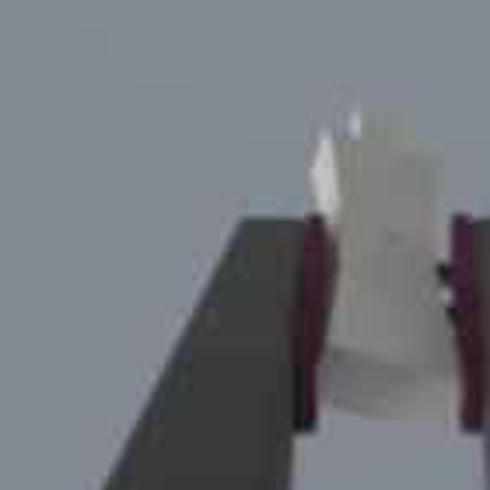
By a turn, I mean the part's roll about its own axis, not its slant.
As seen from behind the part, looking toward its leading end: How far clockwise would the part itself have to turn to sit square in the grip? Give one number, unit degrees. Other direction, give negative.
-19.0

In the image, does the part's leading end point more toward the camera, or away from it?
Away
